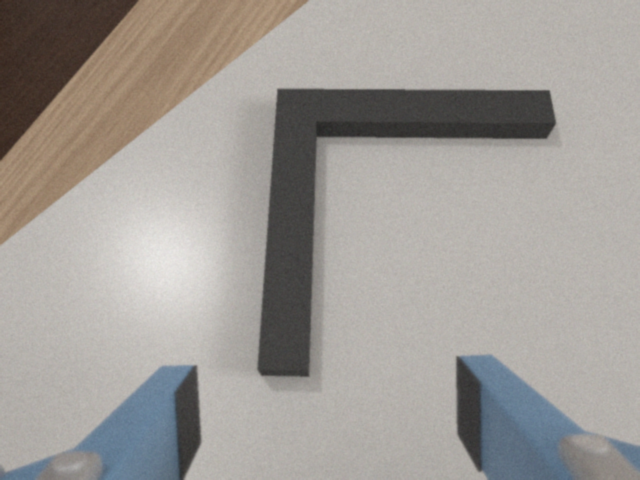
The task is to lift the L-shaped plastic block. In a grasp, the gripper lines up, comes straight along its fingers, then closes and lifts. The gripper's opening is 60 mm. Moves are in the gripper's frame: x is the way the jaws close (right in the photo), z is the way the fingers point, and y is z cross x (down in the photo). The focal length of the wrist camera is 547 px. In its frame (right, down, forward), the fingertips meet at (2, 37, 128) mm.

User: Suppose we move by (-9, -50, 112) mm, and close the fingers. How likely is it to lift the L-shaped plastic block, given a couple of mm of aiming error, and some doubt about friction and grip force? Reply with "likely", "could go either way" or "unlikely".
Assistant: likely

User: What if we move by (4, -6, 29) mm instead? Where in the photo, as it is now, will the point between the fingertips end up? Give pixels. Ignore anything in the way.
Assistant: (339, 341)

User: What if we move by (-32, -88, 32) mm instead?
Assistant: (201, 51)
